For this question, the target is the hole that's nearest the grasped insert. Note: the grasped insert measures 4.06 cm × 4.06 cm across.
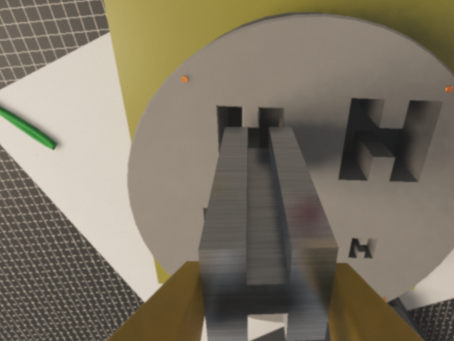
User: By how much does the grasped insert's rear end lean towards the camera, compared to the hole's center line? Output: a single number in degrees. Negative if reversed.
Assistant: 2
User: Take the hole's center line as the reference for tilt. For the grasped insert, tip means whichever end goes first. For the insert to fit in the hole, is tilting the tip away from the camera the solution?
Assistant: No
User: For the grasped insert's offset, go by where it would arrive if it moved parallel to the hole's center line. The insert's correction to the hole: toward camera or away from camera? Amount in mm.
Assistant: Toward camera, 5.6 mm.
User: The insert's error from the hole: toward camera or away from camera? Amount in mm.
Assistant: Away from camera, 5.6 mm.
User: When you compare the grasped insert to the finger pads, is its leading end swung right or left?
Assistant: Left
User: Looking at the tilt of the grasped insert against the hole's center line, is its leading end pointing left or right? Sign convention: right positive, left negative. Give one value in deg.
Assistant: -3
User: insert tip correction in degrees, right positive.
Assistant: 3
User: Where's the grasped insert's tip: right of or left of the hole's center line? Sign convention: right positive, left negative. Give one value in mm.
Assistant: 6.2
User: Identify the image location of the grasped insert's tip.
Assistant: x=258, y=157
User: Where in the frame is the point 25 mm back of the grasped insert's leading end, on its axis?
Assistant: x=259, y=174
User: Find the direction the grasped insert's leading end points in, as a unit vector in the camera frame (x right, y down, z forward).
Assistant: [-0.06, -0.46, 0.88]
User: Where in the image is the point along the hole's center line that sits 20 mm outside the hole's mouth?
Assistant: x=249, y=150
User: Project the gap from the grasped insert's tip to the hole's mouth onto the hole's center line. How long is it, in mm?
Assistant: 17.6 mm
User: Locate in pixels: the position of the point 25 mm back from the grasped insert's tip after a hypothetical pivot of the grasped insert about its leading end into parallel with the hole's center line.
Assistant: x=257, y=176
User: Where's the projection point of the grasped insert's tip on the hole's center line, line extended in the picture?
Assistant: x=249, y=148
